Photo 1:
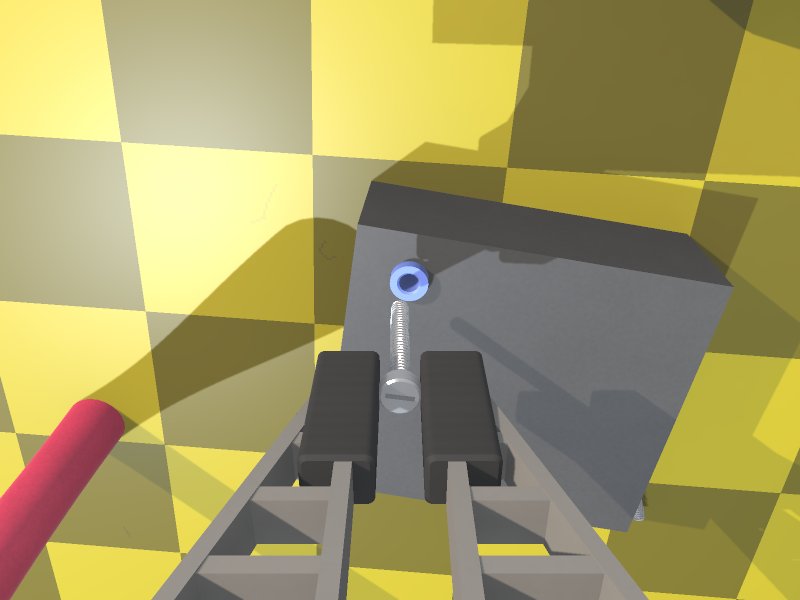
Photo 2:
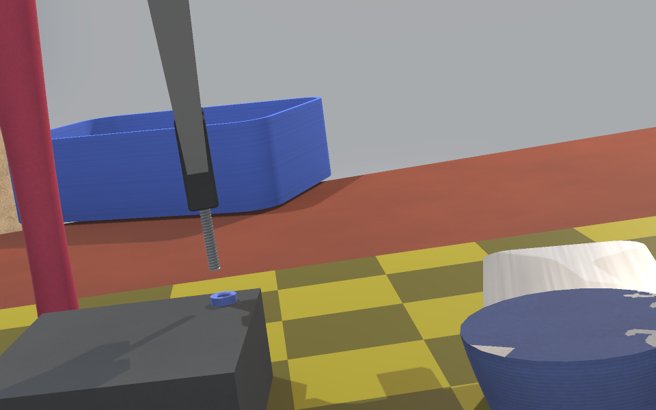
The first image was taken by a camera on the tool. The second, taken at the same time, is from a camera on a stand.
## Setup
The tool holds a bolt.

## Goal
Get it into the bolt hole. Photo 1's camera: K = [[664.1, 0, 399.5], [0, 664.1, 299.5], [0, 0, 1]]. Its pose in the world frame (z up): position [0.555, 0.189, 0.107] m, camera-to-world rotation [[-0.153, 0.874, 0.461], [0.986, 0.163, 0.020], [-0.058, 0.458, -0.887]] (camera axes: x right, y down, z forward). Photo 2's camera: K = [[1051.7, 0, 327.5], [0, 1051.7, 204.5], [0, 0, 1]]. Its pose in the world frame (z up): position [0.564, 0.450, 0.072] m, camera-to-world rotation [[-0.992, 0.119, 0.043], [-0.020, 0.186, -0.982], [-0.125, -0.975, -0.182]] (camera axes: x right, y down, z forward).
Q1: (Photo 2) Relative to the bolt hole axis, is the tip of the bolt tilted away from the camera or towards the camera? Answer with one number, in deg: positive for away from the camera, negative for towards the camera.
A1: 3
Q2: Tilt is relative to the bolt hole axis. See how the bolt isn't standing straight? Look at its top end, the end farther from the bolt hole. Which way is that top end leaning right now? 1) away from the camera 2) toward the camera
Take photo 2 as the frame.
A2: 2
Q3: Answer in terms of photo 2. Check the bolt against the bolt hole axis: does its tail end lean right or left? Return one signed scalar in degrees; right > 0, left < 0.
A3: -1
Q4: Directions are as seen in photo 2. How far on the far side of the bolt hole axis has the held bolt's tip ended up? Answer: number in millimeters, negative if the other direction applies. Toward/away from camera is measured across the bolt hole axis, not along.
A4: 1.2
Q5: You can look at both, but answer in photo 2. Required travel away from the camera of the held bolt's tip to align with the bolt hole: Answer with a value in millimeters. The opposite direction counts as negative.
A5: -1.2
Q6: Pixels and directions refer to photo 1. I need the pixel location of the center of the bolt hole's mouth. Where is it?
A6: (409, 283)
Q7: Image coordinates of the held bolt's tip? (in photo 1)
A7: (399, 307)
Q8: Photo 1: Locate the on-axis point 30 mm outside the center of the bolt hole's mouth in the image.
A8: (398, 383)
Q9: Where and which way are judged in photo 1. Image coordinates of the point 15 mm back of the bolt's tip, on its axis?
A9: (399, 357)
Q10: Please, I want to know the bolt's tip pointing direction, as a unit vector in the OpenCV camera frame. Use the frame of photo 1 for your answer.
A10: [0.00, -0.47, 0.88]
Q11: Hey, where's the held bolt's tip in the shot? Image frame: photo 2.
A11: (214, 269)
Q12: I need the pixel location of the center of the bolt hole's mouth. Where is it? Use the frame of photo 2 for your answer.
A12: (223, 294)
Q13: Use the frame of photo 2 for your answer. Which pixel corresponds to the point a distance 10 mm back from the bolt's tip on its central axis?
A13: (208, 231)
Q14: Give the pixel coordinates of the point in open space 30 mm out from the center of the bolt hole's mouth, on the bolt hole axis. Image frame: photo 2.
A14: (205, 179)
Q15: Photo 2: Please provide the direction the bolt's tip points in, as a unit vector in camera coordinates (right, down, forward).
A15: [0.13, 0.96, 0.24]
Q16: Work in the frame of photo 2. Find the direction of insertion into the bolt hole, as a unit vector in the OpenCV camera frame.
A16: [0.12, 0.98, 0.18]
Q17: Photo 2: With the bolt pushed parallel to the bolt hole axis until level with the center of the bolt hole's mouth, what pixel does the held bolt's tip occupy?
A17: (218, 294)
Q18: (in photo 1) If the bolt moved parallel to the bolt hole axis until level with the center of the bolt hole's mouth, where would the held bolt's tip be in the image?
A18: (402, 289)
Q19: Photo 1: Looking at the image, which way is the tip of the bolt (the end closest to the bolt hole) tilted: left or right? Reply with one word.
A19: left
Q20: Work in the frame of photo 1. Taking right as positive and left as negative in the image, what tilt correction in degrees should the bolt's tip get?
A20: 3°
